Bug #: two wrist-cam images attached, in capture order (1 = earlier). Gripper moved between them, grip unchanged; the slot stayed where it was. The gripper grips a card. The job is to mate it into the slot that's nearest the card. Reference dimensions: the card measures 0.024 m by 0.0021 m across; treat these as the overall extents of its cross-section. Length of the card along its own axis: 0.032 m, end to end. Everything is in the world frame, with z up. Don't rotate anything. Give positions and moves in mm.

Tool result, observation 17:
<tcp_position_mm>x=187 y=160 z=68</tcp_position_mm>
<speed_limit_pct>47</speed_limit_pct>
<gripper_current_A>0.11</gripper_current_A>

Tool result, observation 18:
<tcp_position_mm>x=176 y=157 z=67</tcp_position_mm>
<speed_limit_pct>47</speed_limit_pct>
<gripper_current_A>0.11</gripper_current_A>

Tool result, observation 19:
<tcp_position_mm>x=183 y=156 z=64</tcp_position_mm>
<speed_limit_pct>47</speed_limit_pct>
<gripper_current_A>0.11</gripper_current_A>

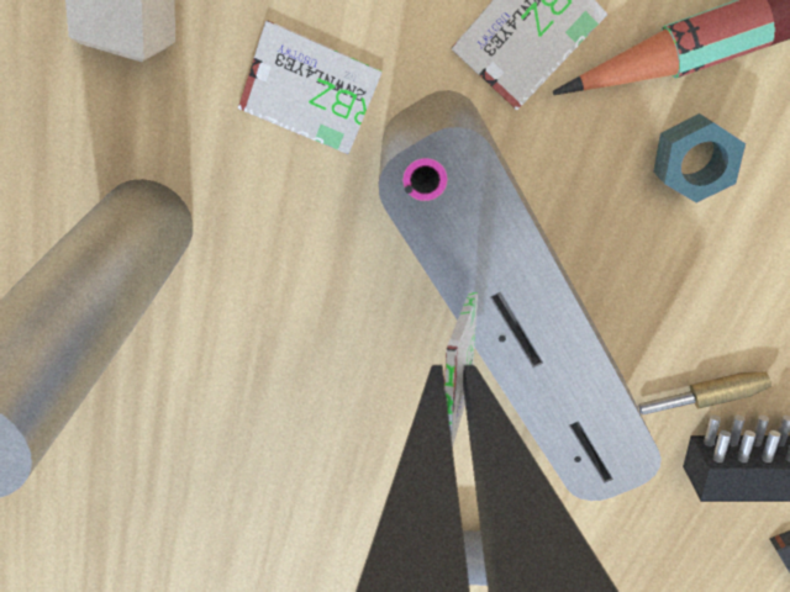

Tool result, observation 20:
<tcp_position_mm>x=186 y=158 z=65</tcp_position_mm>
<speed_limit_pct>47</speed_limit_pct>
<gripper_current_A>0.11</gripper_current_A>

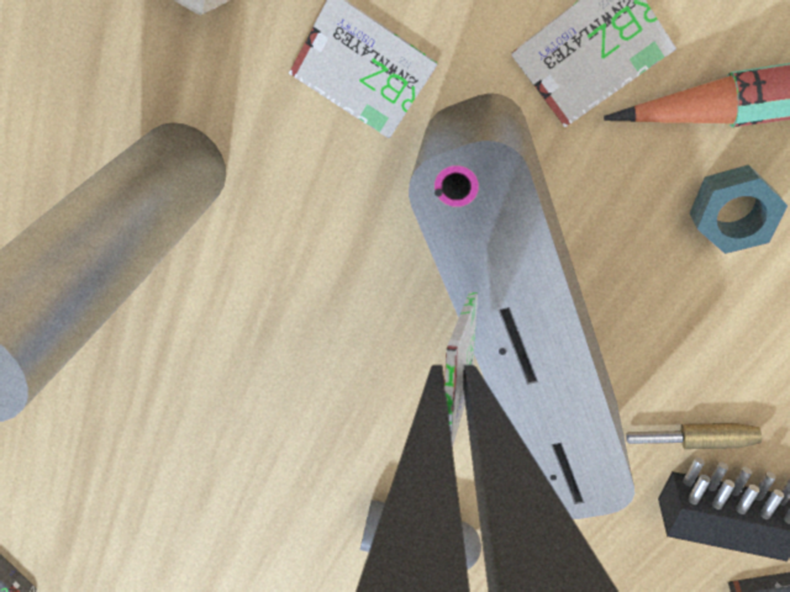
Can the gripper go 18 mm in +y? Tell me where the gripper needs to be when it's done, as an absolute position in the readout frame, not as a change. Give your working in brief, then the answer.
Now at x=186 y=158 z=65
Move by x=0 y=18 z=0
x: 186 + 0 = 186
y: 158 + 18 = 176
z: 65 + 0 = 65
Answer: x=186 y=176 z=65
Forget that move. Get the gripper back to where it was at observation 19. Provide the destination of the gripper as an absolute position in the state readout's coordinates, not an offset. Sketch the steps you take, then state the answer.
Now at x=186 y=158 z=65
Move by x=-3 y=-2 z=-1
x: 186 - 3 = 183
y: 158 - 2 = 156
z: 65 - 1 = 64
Answer: x=183 y=156 z=64
